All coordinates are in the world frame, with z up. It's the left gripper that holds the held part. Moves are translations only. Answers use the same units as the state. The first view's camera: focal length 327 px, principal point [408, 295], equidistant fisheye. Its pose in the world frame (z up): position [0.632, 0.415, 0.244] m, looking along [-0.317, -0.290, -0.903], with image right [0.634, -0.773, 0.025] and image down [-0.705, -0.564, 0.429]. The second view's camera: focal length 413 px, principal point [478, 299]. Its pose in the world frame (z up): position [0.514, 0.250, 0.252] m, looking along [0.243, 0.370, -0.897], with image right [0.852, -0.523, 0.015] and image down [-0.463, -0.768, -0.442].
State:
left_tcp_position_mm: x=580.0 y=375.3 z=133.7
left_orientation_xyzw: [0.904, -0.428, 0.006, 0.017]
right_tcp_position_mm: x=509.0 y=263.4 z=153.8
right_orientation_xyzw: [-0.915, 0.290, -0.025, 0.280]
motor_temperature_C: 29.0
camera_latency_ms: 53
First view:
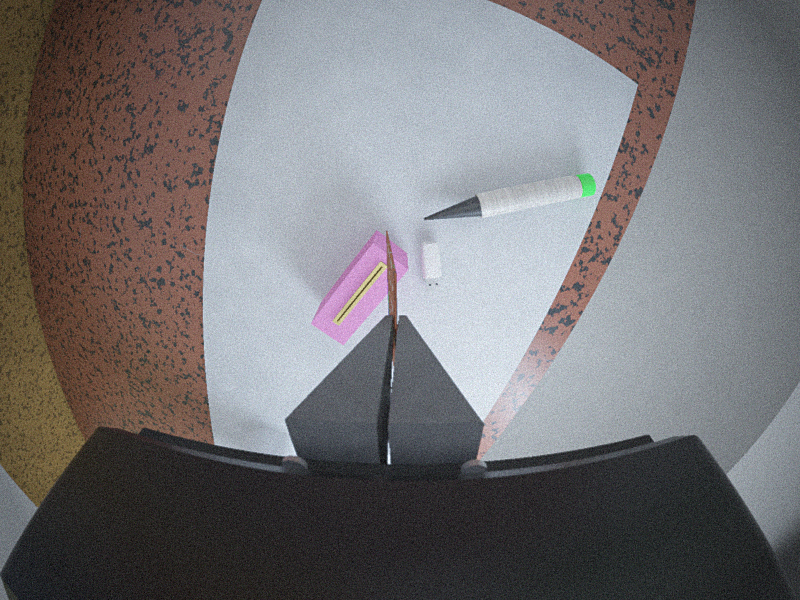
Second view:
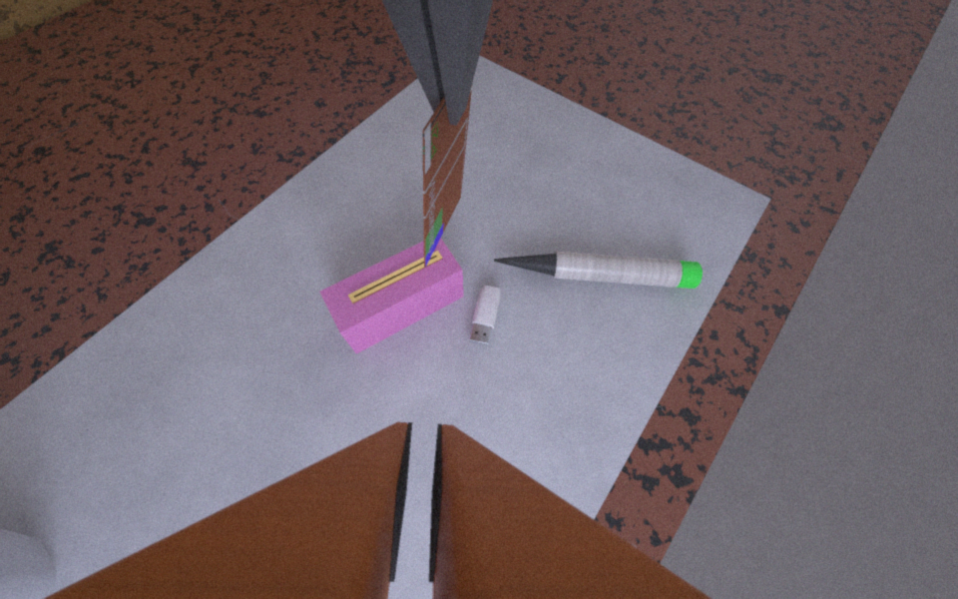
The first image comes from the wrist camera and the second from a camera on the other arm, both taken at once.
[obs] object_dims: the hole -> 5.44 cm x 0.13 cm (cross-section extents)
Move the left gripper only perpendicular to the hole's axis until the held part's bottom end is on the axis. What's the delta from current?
x=-32.7 y=1.5 z=0.0
